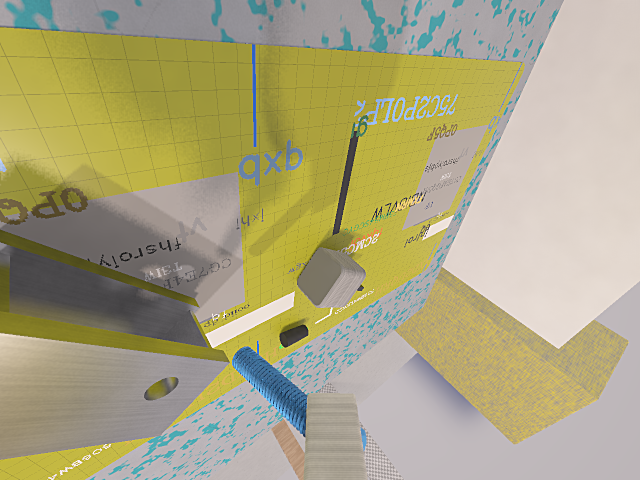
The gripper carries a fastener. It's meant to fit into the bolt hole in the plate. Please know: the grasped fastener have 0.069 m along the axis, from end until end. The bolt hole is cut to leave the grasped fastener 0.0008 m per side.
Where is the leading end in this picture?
[241, 356]

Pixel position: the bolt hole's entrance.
[161, 388]

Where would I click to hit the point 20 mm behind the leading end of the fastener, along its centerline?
[266, 379]

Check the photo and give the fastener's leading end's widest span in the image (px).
26

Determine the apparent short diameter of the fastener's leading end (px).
15

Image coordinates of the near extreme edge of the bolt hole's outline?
[156, 381]

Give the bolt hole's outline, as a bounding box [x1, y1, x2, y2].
[143, 376, 178, 400]

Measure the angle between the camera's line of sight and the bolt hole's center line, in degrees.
60

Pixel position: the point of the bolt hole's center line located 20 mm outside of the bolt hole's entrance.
[177, 431]

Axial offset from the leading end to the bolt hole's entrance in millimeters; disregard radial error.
3.2 mm

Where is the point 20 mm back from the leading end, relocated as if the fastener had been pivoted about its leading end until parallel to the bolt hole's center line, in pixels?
[261, 391]

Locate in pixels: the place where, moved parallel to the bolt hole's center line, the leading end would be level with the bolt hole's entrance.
[239, 352]

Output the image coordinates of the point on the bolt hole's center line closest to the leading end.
[164, 394]

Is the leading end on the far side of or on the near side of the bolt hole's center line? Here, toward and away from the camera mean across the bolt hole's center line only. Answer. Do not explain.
Far side

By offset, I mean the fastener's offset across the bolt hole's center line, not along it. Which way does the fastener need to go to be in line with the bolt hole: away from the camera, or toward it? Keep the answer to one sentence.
It needs to go toward the camera.

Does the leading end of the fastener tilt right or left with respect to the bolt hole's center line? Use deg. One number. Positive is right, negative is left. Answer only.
-10

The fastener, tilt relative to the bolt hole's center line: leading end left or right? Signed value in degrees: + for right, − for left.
-10

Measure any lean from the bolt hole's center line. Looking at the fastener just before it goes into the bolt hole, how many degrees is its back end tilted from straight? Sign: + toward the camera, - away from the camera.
+15°

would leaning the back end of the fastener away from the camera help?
yes

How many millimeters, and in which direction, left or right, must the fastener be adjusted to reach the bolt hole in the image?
34.5 mm, left

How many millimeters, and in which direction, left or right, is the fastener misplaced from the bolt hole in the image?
34.5 mm, right
